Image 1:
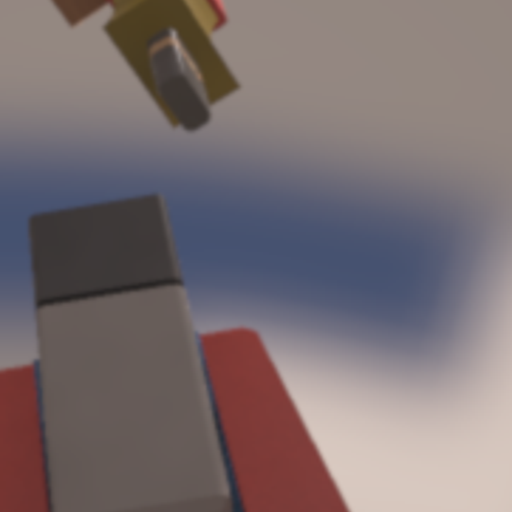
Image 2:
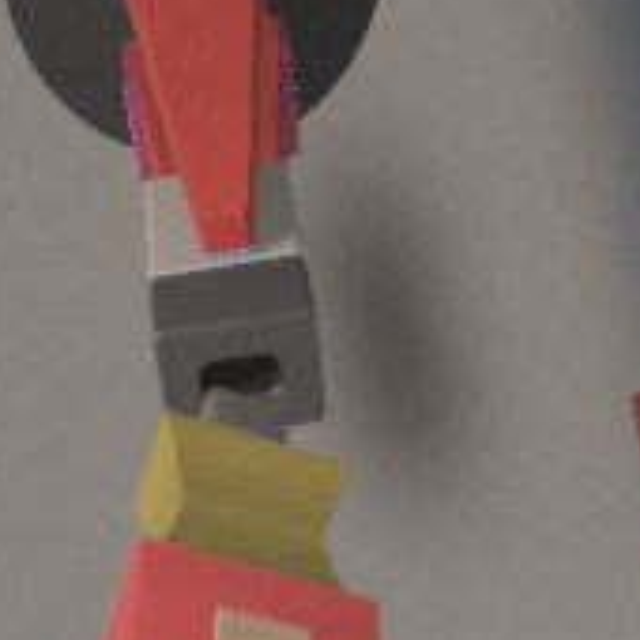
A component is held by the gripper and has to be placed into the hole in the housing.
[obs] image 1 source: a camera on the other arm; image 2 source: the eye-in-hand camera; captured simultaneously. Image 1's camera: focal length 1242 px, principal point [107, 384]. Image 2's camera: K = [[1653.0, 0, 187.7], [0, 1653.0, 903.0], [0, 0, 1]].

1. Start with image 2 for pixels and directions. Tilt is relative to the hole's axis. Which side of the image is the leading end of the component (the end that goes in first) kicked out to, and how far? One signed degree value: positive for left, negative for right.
-5°

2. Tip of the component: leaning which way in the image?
Right

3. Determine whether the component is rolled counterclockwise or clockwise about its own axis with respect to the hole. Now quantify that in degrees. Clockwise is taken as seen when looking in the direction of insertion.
Clockwise, 25°

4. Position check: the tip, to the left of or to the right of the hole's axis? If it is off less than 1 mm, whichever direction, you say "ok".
ok

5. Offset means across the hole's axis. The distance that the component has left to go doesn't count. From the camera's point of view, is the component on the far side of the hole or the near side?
The near side

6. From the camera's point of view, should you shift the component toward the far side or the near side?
The far side
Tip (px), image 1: [185, 104]
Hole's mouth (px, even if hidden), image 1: [106, 270]
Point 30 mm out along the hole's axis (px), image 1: [83, 119]
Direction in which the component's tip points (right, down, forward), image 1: [0.08, 0.65, -0.76]
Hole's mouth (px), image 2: [241, 379]
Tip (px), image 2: [244, 413]
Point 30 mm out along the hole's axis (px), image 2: [258, 524]
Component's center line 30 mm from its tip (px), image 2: [237, 593]
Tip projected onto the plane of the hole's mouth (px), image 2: [227, 275]
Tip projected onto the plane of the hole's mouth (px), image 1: [223, 250]

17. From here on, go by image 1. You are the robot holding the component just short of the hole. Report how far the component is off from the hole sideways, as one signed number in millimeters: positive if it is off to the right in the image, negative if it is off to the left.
+13.0 mm
